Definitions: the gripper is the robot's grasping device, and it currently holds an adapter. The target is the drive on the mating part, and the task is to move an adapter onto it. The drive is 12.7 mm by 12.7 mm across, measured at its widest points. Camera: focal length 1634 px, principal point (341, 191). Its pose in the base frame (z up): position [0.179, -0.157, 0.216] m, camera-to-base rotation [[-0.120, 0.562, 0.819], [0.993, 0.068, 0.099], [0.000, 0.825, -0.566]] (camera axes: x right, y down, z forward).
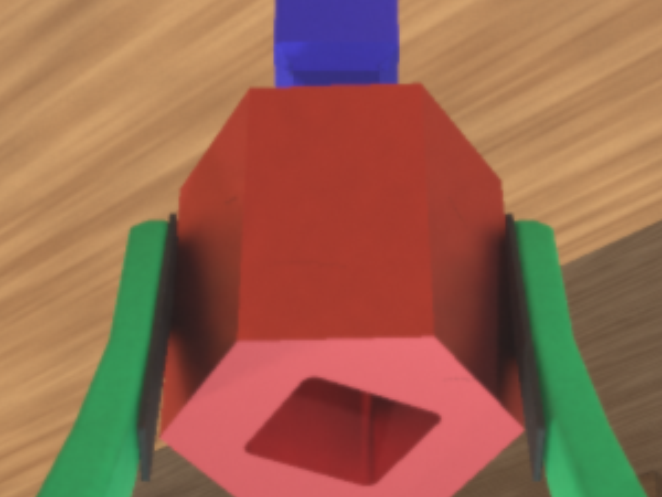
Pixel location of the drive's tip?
(336, 97)

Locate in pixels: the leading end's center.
(340, 182)

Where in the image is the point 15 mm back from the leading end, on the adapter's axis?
(340, 305)

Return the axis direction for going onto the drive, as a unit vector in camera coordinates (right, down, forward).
[0.00, -0.82, 0.57]

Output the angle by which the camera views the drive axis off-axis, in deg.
52°

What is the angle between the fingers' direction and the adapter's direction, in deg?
15°

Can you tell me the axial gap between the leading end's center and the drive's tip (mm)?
12.2 mm

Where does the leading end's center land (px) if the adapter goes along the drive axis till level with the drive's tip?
(340, 83)

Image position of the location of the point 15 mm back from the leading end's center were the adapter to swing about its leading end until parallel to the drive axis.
(340, 316)

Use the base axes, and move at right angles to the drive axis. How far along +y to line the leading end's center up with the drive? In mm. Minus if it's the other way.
-0.1

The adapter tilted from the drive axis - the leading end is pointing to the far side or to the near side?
Far side

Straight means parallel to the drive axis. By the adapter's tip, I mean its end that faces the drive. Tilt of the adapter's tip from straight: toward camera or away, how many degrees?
Away, 7°

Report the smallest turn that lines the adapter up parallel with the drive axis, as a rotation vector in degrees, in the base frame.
[-1, 7, 0]

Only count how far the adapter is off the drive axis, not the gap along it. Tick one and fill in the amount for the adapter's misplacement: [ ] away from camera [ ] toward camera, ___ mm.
Toward camera, 2.3 mm

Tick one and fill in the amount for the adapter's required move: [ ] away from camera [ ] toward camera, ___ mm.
Away from camera, 2.3 mm

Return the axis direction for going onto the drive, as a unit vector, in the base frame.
[0.00, 0.00, -1.00]

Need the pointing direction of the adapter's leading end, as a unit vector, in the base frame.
[0.12, 0.01, -0.99]

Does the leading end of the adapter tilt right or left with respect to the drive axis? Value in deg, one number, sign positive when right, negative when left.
0

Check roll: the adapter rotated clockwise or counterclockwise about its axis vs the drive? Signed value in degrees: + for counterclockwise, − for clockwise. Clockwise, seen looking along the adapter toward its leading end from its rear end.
-28

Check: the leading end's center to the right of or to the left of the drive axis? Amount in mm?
Right, 0.4 mm

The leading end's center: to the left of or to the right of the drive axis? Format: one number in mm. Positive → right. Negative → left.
0.4
